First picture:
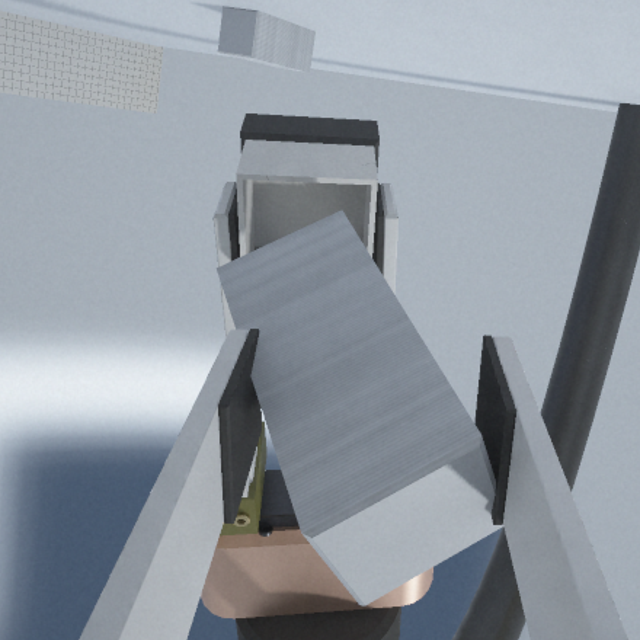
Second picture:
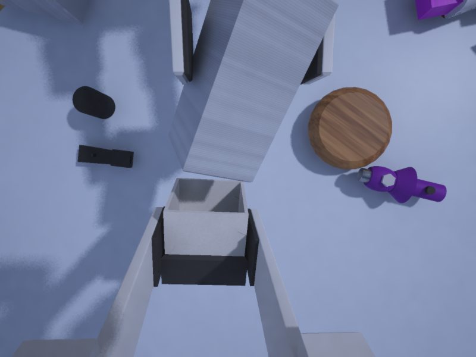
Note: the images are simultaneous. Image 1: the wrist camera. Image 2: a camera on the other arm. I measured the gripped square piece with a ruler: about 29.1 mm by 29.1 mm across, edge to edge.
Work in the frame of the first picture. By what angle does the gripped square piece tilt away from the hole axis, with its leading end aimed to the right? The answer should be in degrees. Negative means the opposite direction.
-18
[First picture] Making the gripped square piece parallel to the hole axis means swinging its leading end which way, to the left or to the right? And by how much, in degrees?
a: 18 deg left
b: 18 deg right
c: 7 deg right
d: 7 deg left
b
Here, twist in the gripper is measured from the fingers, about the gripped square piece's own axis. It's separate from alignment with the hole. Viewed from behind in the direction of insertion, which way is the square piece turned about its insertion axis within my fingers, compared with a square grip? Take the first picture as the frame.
Anticlockwise
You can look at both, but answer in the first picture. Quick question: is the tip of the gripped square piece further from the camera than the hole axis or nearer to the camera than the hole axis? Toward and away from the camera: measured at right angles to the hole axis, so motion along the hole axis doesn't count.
further
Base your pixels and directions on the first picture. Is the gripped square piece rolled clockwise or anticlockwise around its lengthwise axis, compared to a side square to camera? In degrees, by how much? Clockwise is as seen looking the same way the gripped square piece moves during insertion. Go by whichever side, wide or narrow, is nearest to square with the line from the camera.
1 deg anticlockwise
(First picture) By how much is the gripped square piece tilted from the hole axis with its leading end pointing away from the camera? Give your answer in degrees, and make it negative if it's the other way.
-2
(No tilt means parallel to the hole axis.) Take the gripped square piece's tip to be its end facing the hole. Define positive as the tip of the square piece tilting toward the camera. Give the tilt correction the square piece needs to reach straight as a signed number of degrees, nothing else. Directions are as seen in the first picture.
-2
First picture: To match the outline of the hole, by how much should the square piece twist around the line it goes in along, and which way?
Clockwise, 21°.
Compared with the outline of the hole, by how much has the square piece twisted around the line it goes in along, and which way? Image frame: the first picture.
Anticlockwise, 21°.
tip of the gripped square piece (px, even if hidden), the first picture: [302, 282]
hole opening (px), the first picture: [307, 236]
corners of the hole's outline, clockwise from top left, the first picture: [242, 179], [371, 185], [364, 287], [247, 285]
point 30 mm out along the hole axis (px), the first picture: [302, 310]
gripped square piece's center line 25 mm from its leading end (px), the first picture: [336, 355]
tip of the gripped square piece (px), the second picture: [208, 159]
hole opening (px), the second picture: [208, 194]
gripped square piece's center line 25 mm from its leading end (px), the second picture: [230, 102]
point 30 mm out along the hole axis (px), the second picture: [210, 126]
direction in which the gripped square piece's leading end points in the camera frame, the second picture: [-0.38, 0.83, 0.40]
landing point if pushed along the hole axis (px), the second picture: [207, 196]
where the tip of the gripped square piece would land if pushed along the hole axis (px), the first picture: [305, 243]
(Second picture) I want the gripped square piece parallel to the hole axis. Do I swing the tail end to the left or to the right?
left
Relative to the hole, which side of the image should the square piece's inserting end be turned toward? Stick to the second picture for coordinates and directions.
Right
